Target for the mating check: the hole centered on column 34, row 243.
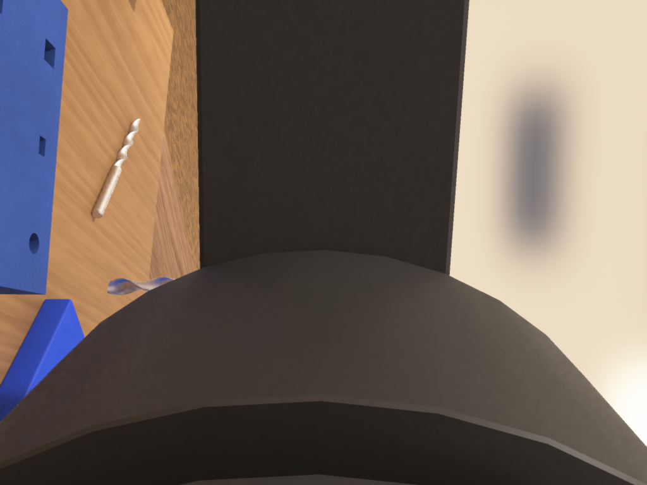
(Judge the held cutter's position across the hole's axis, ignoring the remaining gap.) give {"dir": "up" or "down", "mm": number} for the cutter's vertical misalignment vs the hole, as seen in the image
{"dir": "down", "mm": 11.4}

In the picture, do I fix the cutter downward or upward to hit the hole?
Fix it upward in the picture.

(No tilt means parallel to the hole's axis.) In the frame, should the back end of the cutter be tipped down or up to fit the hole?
down

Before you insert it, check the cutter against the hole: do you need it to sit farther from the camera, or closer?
Closer
